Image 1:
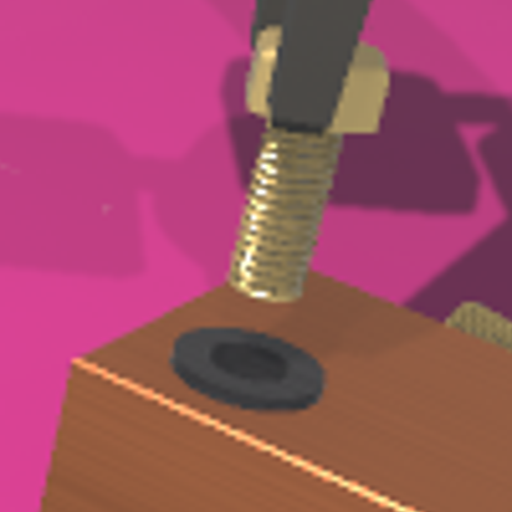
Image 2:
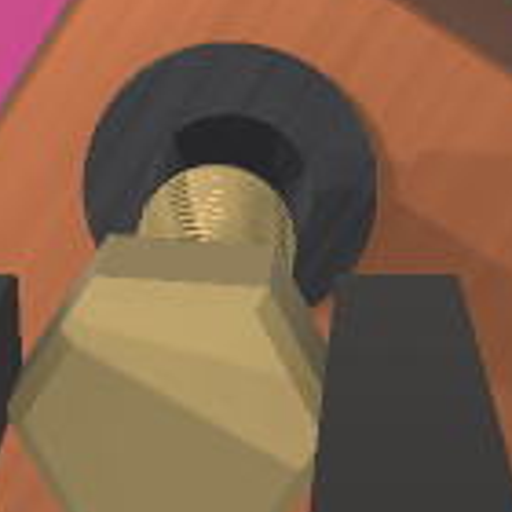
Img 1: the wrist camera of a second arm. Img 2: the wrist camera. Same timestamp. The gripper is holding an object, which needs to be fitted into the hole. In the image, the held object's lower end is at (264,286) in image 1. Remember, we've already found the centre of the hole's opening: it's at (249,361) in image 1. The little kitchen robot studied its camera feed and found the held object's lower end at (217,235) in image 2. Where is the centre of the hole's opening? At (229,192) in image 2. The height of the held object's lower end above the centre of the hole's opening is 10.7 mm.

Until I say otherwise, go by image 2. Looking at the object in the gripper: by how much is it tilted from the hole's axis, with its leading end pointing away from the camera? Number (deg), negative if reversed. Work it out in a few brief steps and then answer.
If it were straight, the object would be seen about 19° from end-on
It's seen about 19° from end-on
Its rear end leans 19 - 19 = 0°
=> 0

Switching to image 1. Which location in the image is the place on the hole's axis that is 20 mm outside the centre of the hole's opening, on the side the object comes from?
(286,220)

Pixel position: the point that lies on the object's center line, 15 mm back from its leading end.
(292,177)

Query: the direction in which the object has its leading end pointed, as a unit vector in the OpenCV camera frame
[-0.14, 0.87, 0.48]

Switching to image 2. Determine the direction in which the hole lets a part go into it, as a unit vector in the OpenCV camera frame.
[0.00, -0.30, 0.95]

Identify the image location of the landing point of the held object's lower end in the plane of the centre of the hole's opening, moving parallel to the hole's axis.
(229,185)

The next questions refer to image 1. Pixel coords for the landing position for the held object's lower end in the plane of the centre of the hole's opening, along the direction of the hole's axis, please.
(245,361)
